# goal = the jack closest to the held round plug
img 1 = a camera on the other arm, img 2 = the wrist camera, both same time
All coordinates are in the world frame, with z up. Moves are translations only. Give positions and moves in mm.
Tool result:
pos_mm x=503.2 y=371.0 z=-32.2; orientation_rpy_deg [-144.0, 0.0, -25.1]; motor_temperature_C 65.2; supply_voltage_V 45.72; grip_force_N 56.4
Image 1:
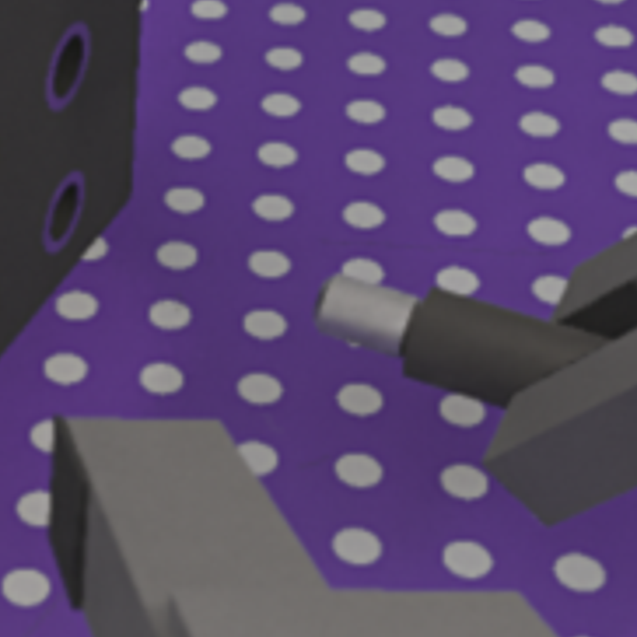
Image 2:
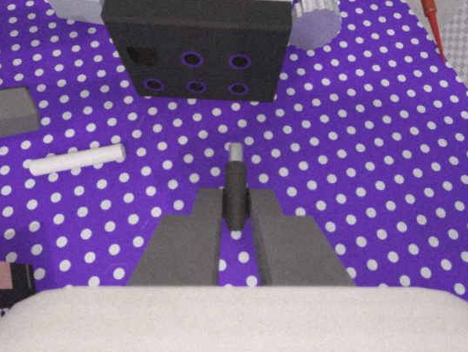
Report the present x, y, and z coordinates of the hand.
x=503.2 y=371.0 z=-32.2
